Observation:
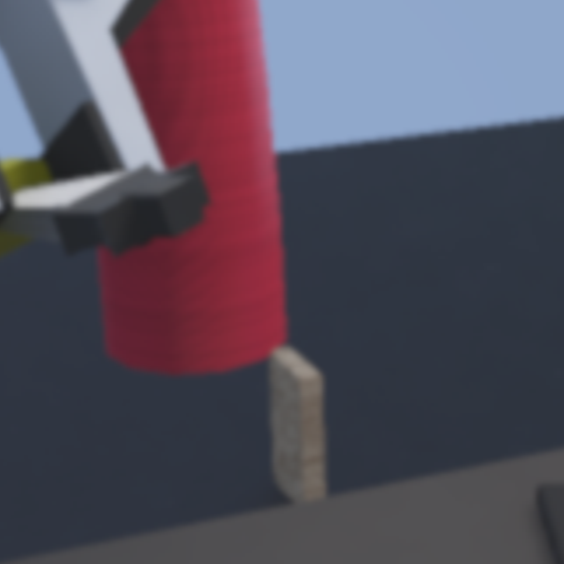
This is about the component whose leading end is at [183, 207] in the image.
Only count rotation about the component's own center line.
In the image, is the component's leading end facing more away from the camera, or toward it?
toward
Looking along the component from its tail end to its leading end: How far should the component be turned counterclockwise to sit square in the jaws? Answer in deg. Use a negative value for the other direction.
17
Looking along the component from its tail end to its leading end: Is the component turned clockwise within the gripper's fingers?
yes
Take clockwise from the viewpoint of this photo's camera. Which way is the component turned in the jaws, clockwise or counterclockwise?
counterclockwise
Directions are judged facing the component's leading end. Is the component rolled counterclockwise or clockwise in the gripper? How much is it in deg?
counterclockwise, 17°
